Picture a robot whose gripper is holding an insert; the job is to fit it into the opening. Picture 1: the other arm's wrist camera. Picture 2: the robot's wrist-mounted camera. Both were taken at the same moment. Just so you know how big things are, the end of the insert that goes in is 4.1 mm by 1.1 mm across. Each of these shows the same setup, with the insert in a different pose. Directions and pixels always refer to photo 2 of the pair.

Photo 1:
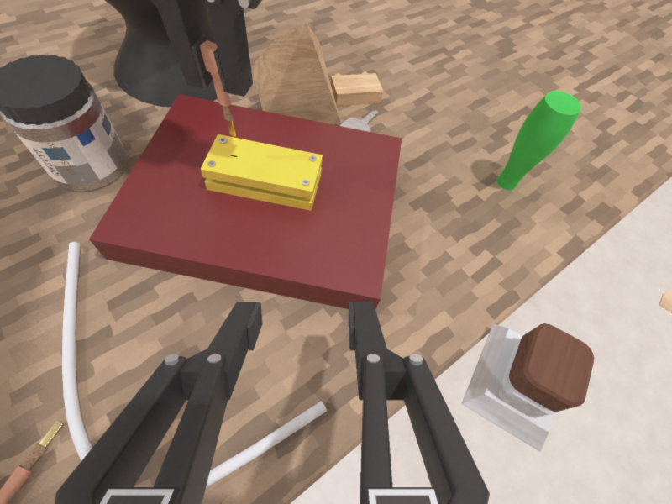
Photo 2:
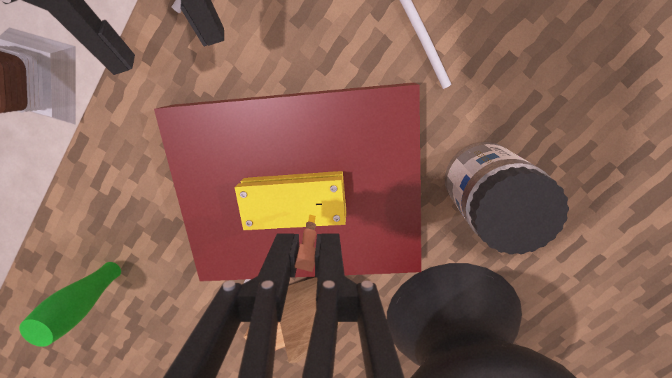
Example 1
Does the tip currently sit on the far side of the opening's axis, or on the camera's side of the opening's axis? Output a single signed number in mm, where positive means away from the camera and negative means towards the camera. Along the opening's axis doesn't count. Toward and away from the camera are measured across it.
0.8
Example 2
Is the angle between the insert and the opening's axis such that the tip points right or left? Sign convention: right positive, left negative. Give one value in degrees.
-4
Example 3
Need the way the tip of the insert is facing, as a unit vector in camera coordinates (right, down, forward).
[0.00, -0.34, 0.94]

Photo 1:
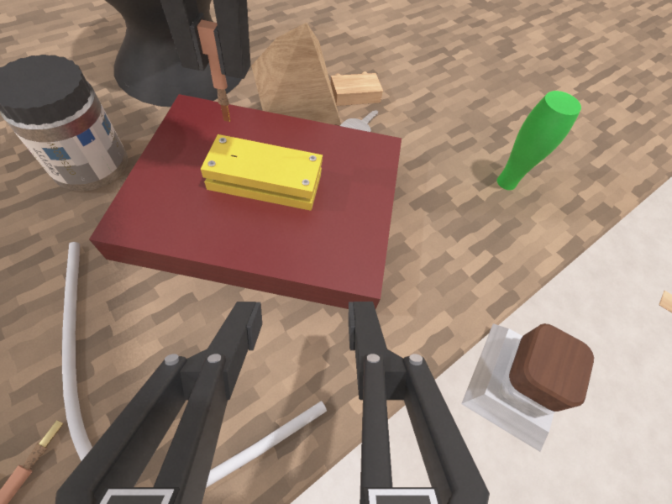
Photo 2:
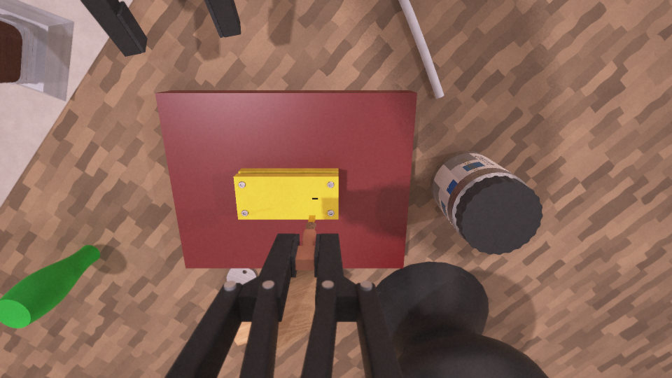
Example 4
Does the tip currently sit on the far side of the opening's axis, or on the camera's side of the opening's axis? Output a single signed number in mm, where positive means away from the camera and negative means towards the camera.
0.0
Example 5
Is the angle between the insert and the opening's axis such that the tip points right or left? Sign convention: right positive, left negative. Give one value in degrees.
0
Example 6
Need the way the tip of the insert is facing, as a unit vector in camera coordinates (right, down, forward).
[0.00, -0.34, 0.94]
